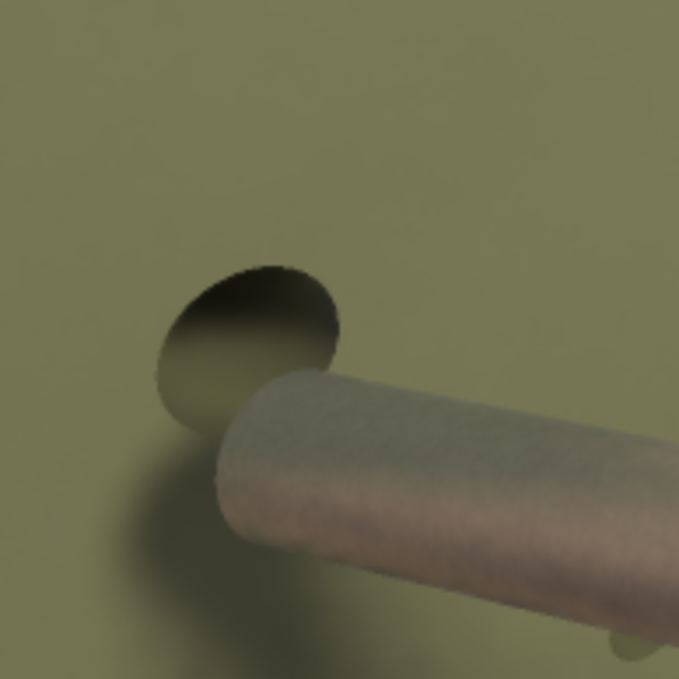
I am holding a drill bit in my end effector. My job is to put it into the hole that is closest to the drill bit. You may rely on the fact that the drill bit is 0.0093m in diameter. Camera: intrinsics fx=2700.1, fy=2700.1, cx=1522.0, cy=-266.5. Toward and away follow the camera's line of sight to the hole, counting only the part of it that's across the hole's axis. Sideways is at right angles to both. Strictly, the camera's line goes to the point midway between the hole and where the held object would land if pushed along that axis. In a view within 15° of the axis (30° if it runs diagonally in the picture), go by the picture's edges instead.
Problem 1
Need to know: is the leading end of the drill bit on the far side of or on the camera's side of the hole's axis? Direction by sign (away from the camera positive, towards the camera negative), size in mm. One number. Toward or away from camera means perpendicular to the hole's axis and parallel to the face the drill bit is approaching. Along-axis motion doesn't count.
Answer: -0.4
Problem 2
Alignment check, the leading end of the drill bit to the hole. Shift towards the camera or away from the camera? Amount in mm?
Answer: away, 0.4 mm
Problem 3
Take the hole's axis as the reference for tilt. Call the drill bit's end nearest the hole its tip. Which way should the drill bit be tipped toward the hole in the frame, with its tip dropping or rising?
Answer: rising
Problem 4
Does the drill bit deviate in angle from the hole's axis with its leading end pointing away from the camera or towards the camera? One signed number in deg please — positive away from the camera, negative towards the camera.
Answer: -1
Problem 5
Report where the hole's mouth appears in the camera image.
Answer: (249, 351)
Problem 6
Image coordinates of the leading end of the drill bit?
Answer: (280, 454)
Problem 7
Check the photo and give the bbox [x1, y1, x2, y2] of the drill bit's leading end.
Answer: [219, 384, 338, 525]
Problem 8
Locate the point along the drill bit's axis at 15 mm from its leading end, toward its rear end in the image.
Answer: (479, 498)
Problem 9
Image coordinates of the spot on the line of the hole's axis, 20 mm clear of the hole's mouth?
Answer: (413, 499)
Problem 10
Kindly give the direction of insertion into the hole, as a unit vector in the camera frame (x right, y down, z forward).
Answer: [-0.73, -0.24, 0.64]
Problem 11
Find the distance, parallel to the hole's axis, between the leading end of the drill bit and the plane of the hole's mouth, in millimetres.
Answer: 9.6 mm
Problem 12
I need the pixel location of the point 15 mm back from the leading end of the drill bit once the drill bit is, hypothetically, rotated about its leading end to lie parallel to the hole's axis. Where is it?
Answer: (409, 576)
